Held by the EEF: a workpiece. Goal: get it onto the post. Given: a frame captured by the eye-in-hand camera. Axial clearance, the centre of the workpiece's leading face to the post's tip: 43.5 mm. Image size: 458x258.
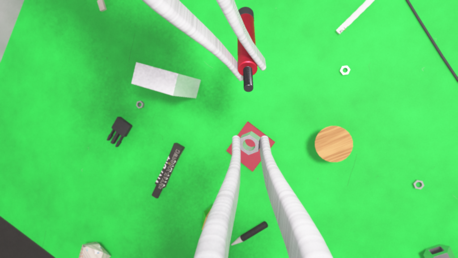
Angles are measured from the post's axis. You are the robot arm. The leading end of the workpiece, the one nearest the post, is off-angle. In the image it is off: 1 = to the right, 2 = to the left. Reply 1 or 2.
1
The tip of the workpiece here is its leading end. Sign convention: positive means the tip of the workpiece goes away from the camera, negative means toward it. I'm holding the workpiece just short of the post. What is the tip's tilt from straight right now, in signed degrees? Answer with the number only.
28.1
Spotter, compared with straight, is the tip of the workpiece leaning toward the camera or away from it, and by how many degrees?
Away from the camera, 28.1°
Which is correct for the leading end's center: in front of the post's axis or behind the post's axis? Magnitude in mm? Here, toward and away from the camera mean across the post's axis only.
in front, 3.3 mm
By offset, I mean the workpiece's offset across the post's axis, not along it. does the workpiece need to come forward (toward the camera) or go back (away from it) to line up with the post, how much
back, 3.3 mm
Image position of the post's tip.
[248, 88]
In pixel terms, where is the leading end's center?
[251, 141]
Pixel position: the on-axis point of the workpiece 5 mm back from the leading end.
[249, 144]
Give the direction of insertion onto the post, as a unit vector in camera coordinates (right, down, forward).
[0.01, -0.75, 0.66]
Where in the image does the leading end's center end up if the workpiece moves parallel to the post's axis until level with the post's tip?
[248, 84]
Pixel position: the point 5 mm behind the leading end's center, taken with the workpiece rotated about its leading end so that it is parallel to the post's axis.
[251, 148]
